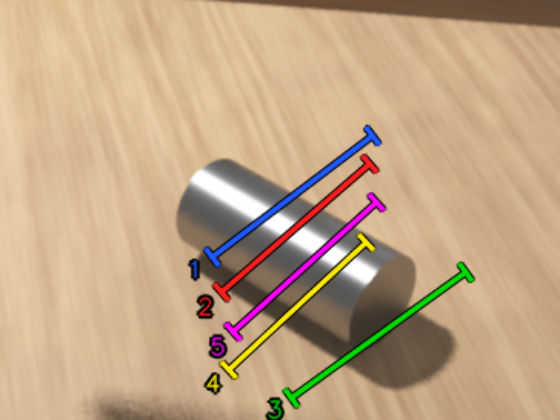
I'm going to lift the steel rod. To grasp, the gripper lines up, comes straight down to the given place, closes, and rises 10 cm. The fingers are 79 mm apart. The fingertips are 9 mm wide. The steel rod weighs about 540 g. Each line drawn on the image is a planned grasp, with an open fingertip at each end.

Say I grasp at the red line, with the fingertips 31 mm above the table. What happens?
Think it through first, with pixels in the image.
Open fingertips: (221, 292) and (369, 163)
Way in: clear.
The fingers overlap it by 3 mm from their tips.
They meet a corner or a slope.
That's too steep for friction to hold.
Answer: It slips out of the fingers as they lift.
